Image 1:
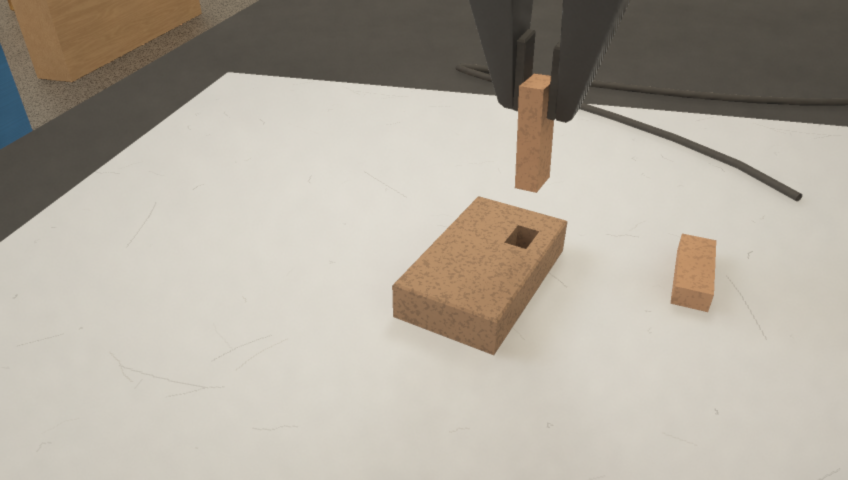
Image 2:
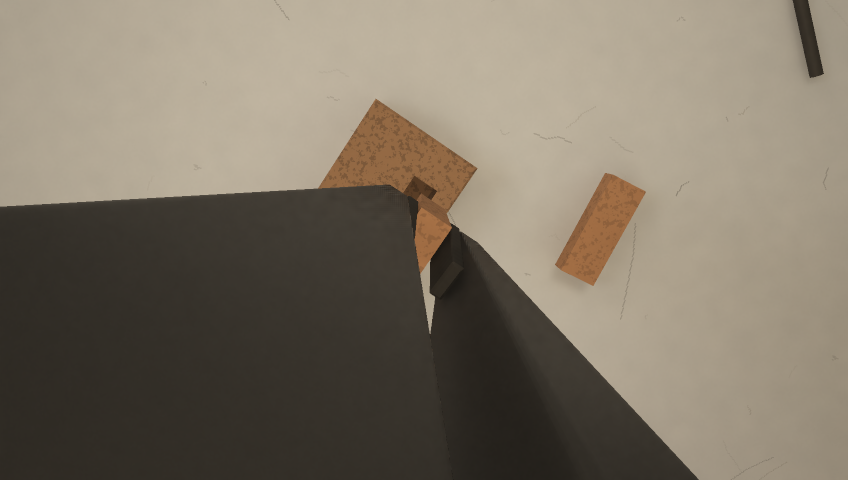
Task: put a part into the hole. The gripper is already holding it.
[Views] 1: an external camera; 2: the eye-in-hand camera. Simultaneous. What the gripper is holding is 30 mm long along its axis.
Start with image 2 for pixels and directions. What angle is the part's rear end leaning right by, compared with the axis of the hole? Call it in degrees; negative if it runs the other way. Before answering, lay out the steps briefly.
Tip at [420, 220]
30 mm back along its center line: [420, 241]
If it were straight, that would be at [427, 246]
The difference has a component of 6.7 px left
At about 5.47 px/mm, that's 6.7 / 5.47 = 1.2 mm
Its rear end leans asin(1.2 / 30) = 2° that way, so its tip points right
Final answer: -2
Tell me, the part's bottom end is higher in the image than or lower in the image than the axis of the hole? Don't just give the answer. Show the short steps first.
Tip at [420, 220], hole at [414, 201]
Gap along the axis ≈ 20.2 mm
Pushed straight in, it lands at [417, 208]
Its miss has a component of 7.1 px down in the image
Scale that way ≈ 3.76 px/mm
Offset = 7.1 / 3.76 = 1.9 mm
Final answer: Lower
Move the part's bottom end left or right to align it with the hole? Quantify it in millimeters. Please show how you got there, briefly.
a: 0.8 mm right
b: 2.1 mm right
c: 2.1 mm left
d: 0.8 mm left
Tip at [420, 220], hole at [414, 201]
Gap along the axis ≈ 20.2 mm
Pushed straight in, it lands at [417, 208]
Its miss has a component of 2.9 px right
Scale that way ≈ 3.78 px/mm
Offset = 2.9 / 3.78 = 0.8 mm
Final answer: d
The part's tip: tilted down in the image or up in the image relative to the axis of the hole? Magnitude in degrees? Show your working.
Tip at [420, 220]
30 mm back along its center line: [420, 241]
If it were straight, that would be at [427, 246]
The difference has a component of 5.0 px up in the image
At about 5.37 px/mm, that's 5.0 / 5.37 = 0.9 mm
Its rear end leans asin(0.9 / 30) = 2° that way, so its tip points down in the image
Final answer: Down, 2°
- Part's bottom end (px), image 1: [532, 182]
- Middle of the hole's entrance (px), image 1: [522, 236]
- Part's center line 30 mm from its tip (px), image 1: [538, 81]
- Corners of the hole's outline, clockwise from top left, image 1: [518, 225], [539, 231], [526, 249], [503, 242]
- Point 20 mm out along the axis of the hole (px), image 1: [528, 180]
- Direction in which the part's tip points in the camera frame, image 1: [0.04, 0.84, 0.55]
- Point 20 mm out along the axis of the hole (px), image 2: [416, 212]
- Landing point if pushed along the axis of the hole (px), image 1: [525, 240]
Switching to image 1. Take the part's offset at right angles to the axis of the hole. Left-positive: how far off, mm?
-1.3 mm
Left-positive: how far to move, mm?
1.3 mm
